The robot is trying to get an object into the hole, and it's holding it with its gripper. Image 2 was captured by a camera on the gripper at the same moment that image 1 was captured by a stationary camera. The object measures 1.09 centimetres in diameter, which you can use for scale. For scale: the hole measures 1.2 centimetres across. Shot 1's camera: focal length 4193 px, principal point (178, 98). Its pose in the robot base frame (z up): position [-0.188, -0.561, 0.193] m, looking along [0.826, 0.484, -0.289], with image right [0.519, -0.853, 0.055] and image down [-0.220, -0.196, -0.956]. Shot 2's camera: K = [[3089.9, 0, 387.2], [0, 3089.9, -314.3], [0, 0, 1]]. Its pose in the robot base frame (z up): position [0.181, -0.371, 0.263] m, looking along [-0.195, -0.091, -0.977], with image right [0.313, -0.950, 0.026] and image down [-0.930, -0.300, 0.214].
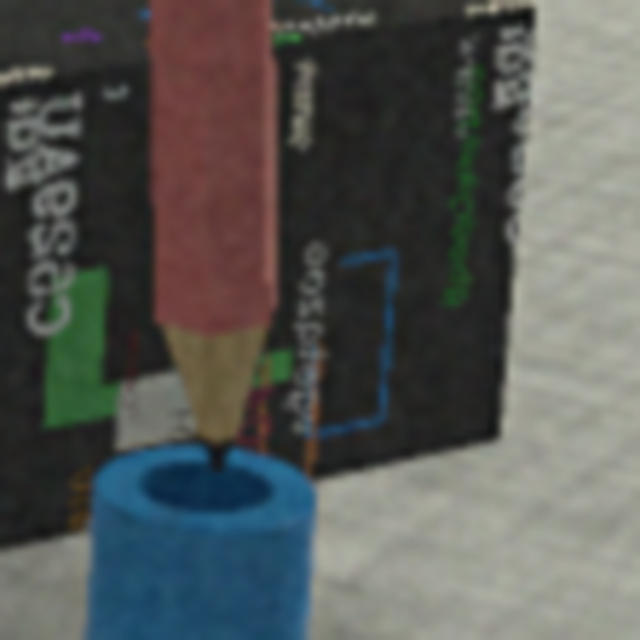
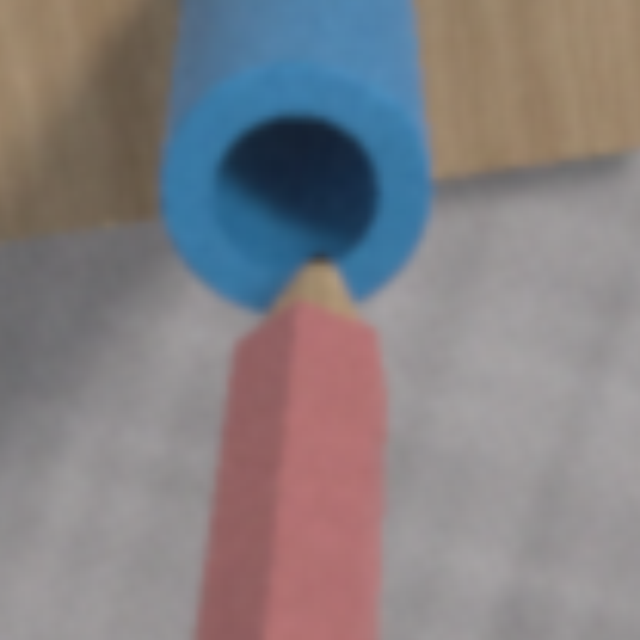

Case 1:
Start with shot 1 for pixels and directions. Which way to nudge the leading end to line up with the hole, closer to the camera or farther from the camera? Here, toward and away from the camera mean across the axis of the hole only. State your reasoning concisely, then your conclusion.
Shot 1: leading end at (217, 471), hole at (205, 486)
Shot 2: leading end at (320, 257), hole at (295, 193)
Let g be the gap along the axis, d the offset away from shot 1's camera, and s the offset to the right in shot 1
s ≈ 1.0 mm
In shot 1 it looks 1.4 mm out along the axis: 0.93 g + 0.38 d = 1.4
In shot 2 it looks 4.5 mm out along the axis: 0.37 g - 0.91 d - 0.2 s = 4.5
Solving: g = 3.1 mm, d = -3.9 mm
Answer: Farther
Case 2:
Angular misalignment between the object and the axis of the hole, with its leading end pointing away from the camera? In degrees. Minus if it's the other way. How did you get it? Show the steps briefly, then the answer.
If it were straight, the object would be seen about 68° from end-on
It's seen about 63° from end-on
Its rear end leans 68 - 63 = 5° closer to the camera, so its leading end points farther from the camera
Answer: 5
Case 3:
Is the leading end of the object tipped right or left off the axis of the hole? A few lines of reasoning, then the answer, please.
Leading end at (217, 471)
30 mm back along its center line: (213, 144)
If it were straight, that would be at (238, 133)
The difference has a component of 24.7 px left
At about 12.15 px/mm, that's 24.7 / 12.15 = 2.0 mm
Its rear end leans asin(2.0 / 30) = 4° that way, so its leading end points right
Answer: Right
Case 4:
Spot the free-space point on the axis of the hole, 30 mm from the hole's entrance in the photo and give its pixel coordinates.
(225, 153)
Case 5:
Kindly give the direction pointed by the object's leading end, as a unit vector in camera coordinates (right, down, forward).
[0.02, 0.93, 0.38]
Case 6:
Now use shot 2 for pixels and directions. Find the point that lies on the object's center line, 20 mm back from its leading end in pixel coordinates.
(307, 411)
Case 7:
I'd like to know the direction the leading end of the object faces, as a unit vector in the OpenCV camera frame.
[0.02, -0.32, 0.95]
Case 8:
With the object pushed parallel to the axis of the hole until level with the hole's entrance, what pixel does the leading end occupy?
(320, 240)
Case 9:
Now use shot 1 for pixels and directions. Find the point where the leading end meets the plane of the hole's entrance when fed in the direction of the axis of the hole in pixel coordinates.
(215, 504)
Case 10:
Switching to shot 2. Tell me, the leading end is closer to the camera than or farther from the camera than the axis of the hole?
Farther
